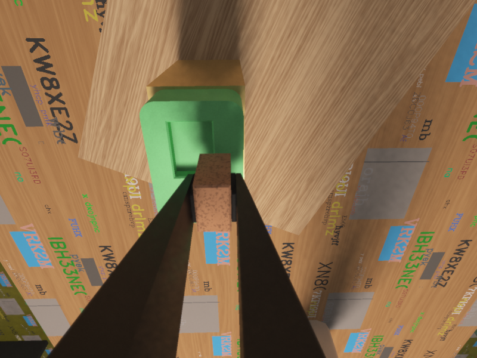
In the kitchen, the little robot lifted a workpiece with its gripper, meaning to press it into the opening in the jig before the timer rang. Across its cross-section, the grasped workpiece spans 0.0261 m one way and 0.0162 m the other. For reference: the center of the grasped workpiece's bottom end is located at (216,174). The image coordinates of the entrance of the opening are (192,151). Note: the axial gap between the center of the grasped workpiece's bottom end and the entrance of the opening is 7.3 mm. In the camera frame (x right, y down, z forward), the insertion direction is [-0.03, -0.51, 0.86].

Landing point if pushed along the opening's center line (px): (216,168)

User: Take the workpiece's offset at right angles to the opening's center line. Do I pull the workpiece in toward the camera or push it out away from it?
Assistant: Pull it in toward the camera, 7.6 mm.
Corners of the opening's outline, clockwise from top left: (167,122), (211,122), (214,176), (174,177)

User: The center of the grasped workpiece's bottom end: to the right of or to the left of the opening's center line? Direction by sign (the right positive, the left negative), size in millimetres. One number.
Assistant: 15.1

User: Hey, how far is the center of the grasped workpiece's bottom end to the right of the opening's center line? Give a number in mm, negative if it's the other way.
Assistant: 15.1

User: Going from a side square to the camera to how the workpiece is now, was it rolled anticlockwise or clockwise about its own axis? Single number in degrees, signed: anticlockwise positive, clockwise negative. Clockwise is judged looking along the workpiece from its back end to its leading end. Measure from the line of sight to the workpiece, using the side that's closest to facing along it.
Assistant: 7
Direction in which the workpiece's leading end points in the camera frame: [-0.03, -0.51, 0.86]
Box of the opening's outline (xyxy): [167, 122, 214, 177]
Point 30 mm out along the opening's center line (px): (184,179)

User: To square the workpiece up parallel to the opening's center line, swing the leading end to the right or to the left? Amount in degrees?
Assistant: 0°
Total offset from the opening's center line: 17.0 mm
